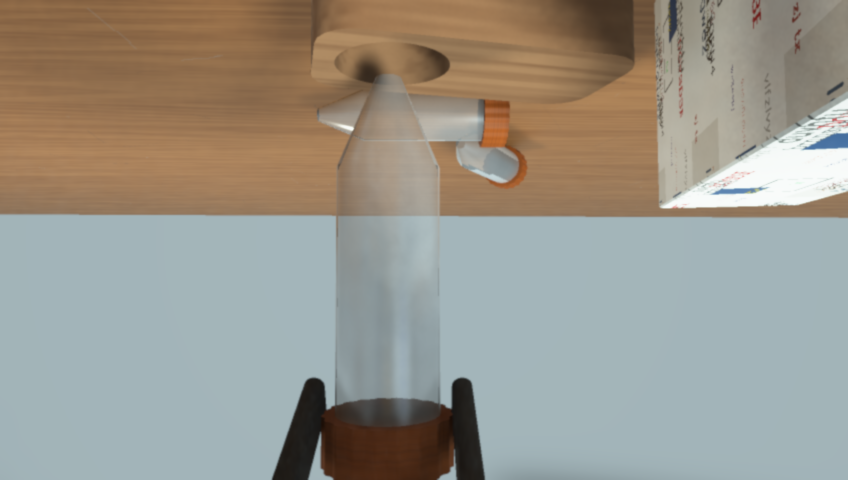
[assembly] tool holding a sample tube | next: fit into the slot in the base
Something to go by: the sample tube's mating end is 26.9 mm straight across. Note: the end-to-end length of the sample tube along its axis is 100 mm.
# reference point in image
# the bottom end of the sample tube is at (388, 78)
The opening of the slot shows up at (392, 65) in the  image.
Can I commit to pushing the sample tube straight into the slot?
Yes. It's lined up and straight, so slide it straight in.
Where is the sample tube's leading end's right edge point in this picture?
(401, 78)
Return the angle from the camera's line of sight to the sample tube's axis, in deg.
70 deg
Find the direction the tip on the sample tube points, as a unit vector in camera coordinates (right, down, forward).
[0.00, -1.00, 0.06]
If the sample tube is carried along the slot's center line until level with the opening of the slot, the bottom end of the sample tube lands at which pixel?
(388, 66)
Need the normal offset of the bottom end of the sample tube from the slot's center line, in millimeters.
1.1 mm
